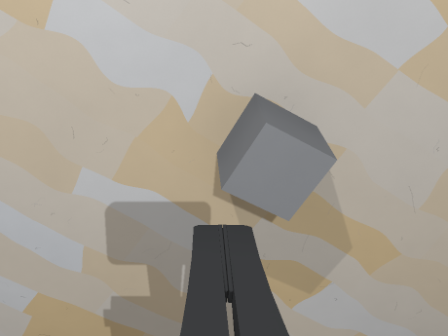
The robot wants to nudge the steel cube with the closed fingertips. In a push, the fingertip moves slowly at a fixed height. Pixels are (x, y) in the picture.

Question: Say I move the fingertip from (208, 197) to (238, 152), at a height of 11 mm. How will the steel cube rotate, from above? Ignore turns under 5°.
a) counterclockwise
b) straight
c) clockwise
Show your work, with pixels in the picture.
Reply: In the picture, it goes mostly up.
The center of mass is at (271, 156). Projected to the push's height, it's at (268, 147).
The push's line passes left of the center of mass.
Pushing up, left of the center of mass, turns it clockwise.
Answer: c
